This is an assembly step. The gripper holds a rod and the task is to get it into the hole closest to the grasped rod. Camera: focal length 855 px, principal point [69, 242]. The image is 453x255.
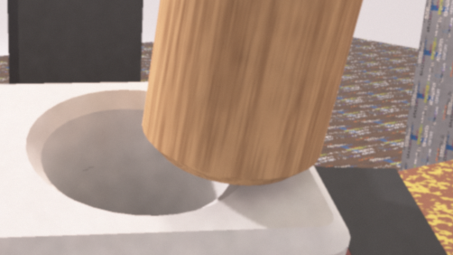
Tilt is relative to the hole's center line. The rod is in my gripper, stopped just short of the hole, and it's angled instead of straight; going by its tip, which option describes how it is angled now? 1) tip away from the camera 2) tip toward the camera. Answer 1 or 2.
2
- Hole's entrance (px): [137, 146]
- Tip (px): [227, 149]
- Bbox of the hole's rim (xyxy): [41, 97, 234, 205]
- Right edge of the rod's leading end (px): [299, 160]
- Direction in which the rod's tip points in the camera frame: [-0.08, 0.83, 0.56]
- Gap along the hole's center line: 1.1 mm
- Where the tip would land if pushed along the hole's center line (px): [226, 156]
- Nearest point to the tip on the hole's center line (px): [138, 138]
